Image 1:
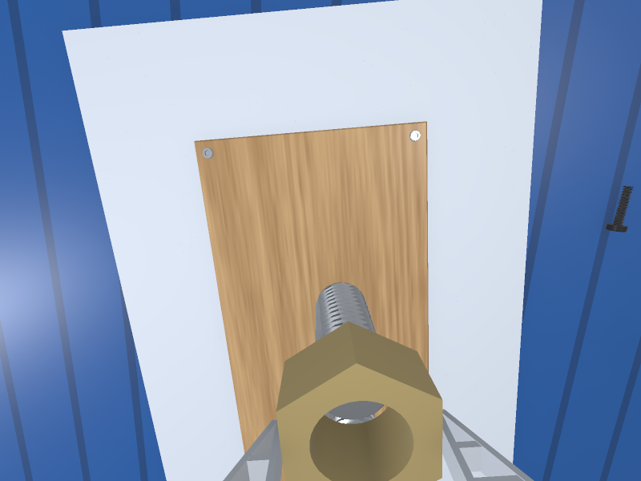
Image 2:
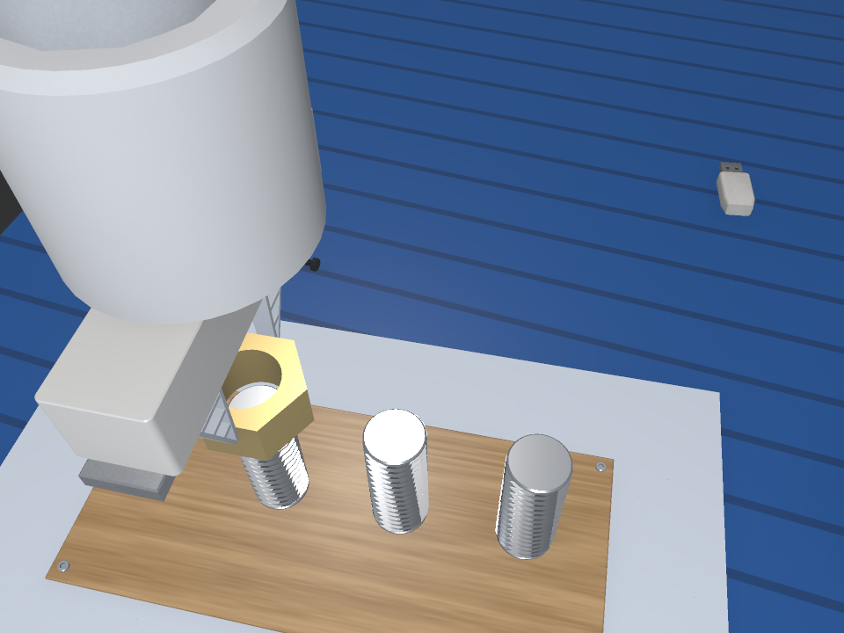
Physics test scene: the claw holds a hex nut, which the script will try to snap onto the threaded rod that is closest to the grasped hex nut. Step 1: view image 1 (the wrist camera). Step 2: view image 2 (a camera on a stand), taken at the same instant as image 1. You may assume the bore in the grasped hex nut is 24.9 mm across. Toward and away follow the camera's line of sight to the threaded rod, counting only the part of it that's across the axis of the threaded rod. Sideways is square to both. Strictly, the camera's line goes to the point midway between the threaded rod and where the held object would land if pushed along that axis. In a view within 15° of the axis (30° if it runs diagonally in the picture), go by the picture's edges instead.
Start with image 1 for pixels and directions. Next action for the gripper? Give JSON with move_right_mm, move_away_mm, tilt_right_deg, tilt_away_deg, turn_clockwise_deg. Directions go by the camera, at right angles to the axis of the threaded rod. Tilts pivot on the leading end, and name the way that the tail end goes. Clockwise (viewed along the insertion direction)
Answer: {"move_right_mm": 0.1, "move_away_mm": 0.1, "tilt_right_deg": 0, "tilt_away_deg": 0, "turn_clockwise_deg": 0}
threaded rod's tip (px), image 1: (353, 388)
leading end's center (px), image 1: (352, 388)
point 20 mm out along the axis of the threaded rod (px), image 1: (361, 444)
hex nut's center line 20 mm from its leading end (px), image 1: (361, 444)
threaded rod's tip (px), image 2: (257, 410)
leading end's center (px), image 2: (256, 410)
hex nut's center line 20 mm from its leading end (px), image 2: (246, 379)
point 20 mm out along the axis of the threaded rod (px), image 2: (246, 379)
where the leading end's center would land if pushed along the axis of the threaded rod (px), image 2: (256, 410)
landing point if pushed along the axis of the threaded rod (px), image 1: (352, 388)
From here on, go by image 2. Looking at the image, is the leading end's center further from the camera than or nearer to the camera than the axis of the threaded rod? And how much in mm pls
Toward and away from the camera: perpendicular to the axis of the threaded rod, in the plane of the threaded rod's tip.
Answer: nearer, 0.1 mm
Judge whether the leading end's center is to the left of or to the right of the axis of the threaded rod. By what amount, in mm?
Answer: left, 0.1 mm
